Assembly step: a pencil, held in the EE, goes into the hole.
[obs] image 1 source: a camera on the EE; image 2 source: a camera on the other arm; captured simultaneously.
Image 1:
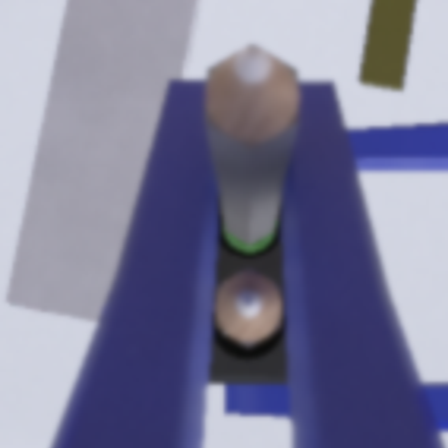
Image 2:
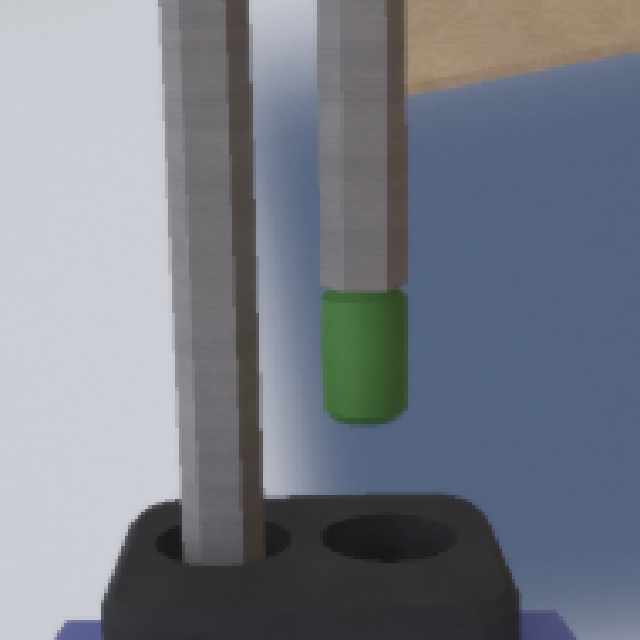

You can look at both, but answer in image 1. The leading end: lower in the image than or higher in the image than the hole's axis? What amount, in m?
lower, 0.0021 m
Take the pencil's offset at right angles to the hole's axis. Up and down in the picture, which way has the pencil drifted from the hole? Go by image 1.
Down
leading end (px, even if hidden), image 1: [249, 225]
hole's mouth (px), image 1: [248, 218]
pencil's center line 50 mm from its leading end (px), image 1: [250, 187]
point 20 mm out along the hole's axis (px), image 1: [249, 205]
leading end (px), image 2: [365, 417]
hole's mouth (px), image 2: [389, 536]
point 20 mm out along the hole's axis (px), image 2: [387, 325]
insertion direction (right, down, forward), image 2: [0.02, 0.97, 0.23]
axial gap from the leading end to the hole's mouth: 0.0115 m
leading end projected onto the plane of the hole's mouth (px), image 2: [366, 537]
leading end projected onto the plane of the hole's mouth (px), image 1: [249, 231]
